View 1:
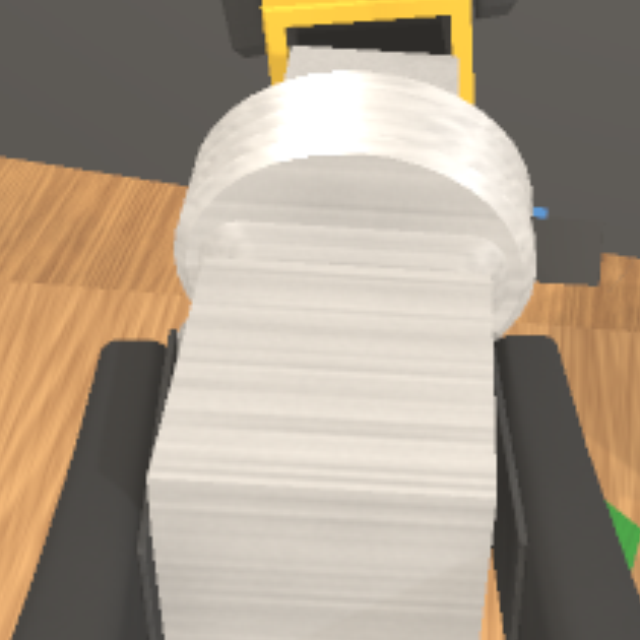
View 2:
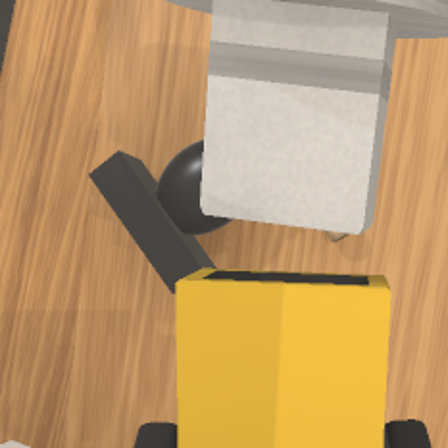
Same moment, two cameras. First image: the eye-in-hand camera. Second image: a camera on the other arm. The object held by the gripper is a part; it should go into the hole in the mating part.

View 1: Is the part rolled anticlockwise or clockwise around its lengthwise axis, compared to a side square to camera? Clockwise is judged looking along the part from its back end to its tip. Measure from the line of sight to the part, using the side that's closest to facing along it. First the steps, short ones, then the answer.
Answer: Across its tip, its midline runs from (296, 89) to (450, 99)
Square to the camera, that would run from (296, 85) to (450, 103)
So it's rolled about 3° anticlockwise
=> anticlockwise
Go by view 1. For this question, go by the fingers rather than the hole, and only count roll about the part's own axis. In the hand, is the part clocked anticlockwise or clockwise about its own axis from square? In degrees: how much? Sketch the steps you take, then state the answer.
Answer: Across its tip, its midline runs from (296, 89) to (450, 99)
Square in the fingers, that would run from (296, 91) to (450, 97)
So it's rolled about 2° clockwise
=> 2 degrees clockwise
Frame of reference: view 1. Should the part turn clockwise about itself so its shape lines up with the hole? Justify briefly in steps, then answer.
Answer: Across its tip, its midline runs from (296, 89) to (450, 99)
Matched to the hole, that would run from (296, 97) to (450, 91)
So it's rolled about 6° clockwise
=> no
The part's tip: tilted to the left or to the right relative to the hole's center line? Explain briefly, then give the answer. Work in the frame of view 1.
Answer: Tip at (373, 94)
50 mm back along its center line: (348, 330)
If it were straight, that would be at (389, 339)
The difference has a component of 40.2 px to the left
At about 10.03 px/mm, that's 40.2 / 10.03 = 4.0 mm
Its back end leans asin(4.0 / 50) = 5° that way, so its tip points to the right
=> right
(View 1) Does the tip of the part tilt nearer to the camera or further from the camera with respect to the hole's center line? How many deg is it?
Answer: 2 degrees further
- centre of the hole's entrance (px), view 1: (371, 67)
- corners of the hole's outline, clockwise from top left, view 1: (284, 27), (450, 14), (454, 106), (296, 118)
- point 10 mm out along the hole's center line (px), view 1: (373, 105)
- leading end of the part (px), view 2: (289, 222)
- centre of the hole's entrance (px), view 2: (288, 277)
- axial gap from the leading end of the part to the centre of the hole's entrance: 7.1 mm
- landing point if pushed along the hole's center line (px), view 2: (288, 277)
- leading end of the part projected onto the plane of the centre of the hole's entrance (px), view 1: (371, 67)
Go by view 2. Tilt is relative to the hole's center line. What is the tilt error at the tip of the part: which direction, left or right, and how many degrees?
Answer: Left, 4°
